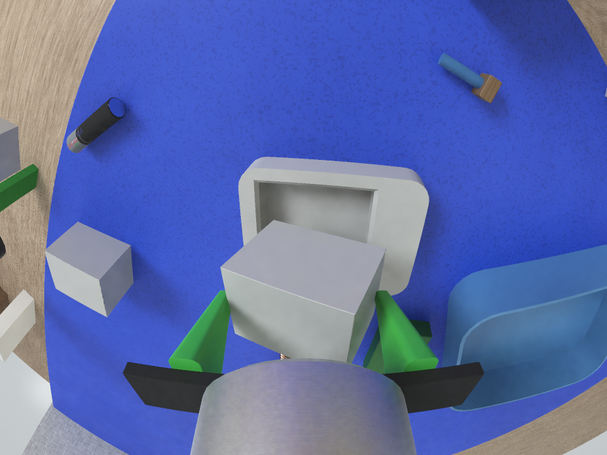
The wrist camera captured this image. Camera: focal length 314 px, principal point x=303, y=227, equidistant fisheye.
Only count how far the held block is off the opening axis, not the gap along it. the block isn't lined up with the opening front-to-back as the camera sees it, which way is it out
back, away from the camera

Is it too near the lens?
No

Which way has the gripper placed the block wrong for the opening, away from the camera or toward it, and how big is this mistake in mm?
Away from the camera, 14 mm.

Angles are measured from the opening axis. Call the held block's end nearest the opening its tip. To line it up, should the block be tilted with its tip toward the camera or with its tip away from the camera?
Tilt it 2.2° with its tip away from the camera.

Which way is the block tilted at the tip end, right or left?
Right

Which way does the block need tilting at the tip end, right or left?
Left

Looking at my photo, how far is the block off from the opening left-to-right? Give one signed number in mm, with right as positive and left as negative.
+10 mm
